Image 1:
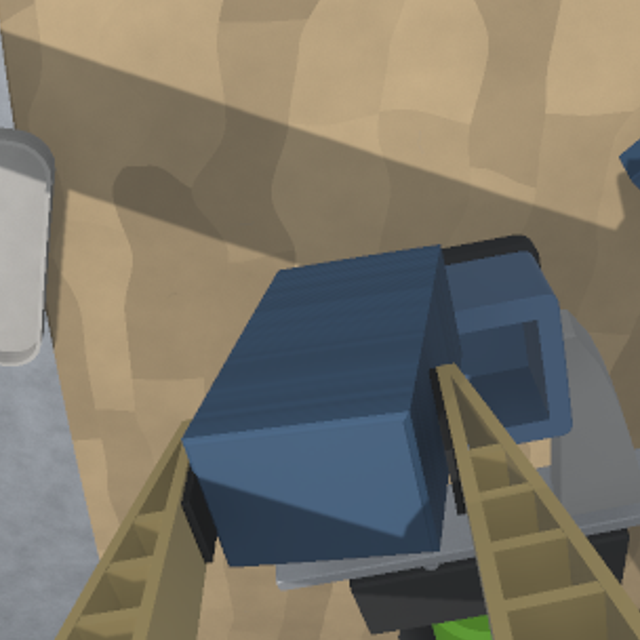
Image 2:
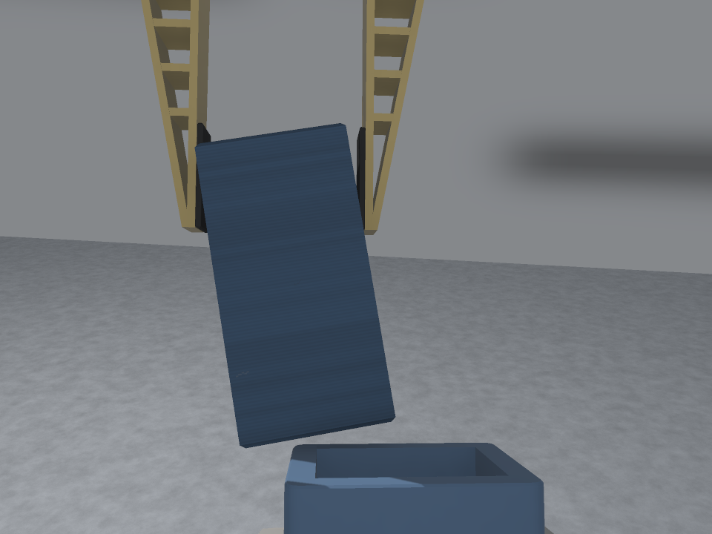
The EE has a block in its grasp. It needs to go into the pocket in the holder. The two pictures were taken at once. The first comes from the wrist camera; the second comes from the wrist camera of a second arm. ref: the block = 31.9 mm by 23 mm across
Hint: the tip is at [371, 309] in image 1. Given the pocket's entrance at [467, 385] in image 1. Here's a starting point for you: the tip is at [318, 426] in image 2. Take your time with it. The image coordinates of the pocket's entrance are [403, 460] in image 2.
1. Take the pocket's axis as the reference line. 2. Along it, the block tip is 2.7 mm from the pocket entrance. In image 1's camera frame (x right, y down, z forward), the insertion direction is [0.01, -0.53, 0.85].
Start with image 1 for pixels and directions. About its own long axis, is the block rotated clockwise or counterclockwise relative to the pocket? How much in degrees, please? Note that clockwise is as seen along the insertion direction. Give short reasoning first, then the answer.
Across its tip, its midline runs from [298, 320] to [447, 298]
Matched to the pocket, that would run from [298, 319] to [447, 299]
So it's rolled about 1° counterclockwise
Final answer: counterclockwise, 1°
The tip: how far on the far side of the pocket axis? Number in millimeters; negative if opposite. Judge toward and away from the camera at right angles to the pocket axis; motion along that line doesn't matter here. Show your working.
Image 1: tip at [371, 309], pocket at [467, 385]
Image 2: tip at [318, 426], pocket at [403, 460]
Let g be the gap along the axis, d the offset away from image 1's camera, and s the offset to the right in image 1
s ≈ -16.1 mm
In image 1 it looks -19.2 mm out along the axis: 0.48 g + 0.88 d + 0.08 s = -19.2
In image 2 it looks 7.0 mm out along the axis: 0.98 g - 0.21 d + 0.03 s = 7.0
Solving: g = 2.9 mm, d = -22.0 mm
Final answer: -22.0
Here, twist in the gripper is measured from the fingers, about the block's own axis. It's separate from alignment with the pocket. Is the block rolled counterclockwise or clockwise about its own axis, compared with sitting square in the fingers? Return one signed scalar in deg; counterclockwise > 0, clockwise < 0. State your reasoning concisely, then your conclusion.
Across its tip, its midline runs from [298, 320] to [447, 298]
Square in the fingers, that would run from [298, 320] to [447, 298]
So it's rolled about 0°
Final answer: 0
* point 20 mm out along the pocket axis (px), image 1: [480, 434]
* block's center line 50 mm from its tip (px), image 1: [327, 447]
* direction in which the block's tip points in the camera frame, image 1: [0.17, -0.54, 0.82]
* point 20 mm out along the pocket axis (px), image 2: [403, 352]
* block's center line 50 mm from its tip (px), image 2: [283, 204]
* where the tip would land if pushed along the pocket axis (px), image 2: [318, 439]
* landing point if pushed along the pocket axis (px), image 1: [371, 304]
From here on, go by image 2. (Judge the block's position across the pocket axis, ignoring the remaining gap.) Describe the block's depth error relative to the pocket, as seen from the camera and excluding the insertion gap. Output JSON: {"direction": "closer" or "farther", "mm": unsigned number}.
{"direction": "farther", "mm": 21.2}
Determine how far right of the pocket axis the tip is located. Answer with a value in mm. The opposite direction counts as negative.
-17.1
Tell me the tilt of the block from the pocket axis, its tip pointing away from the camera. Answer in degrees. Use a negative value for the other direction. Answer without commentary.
0
